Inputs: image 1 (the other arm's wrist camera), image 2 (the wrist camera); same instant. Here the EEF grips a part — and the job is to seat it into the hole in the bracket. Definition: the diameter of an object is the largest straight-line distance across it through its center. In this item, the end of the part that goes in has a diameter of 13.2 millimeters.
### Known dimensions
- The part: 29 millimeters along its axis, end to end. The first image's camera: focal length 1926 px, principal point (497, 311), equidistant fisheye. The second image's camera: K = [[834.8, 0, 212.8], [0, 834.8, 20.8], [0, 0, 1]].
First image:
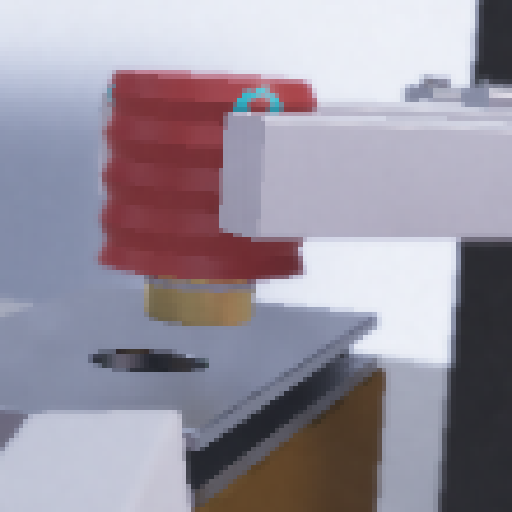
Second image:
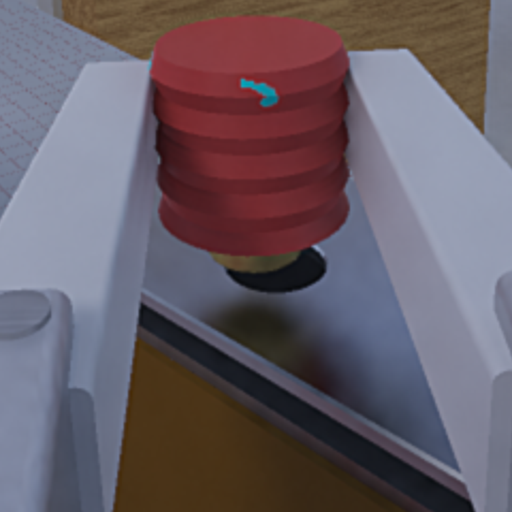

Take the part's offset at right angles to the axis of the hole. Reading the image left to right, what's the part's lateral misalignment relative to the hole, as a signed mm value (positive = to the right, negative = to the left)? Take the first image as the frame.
+6 mm
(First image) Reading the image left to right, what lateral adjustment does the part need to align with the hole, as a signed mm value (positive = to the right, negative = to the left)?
-6 mm
